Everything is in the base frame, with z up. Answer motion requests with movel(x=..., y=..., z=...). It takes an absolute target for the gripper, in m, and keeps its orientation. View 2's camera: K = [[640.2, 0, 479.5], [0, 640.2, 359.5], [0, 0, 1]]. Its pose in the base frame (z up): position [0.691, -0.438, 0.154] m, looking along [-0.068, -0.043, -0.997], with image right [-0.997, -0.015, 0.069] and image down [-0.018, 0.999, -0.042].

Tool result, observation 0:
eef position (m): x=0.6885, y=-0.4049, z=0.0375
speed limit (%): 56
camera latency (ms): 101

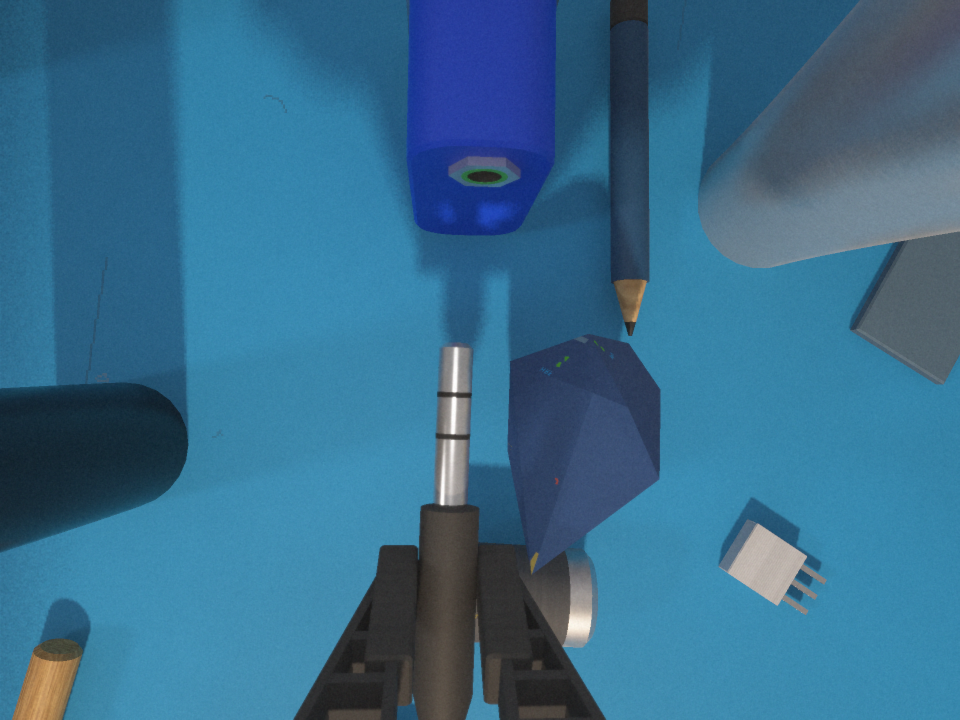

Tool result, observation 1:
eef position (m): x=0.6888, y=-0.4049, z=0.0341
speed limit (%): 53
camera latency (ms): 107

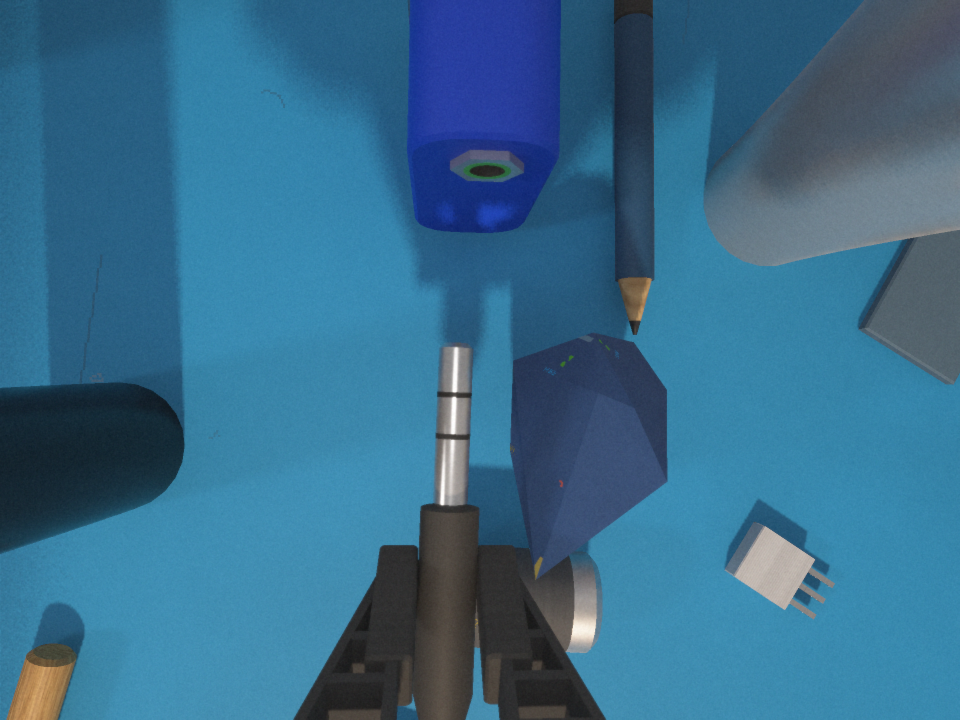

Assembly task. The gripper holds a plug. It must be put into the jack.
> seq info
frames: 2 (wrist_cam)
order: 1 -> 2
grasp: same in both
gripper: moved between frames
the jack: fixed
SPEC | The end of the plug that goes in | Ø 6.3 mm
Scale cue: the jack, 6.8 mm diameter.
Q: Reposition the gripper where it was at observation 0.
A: movel(x=0.6885, y=-0.4049, z=0.0375)
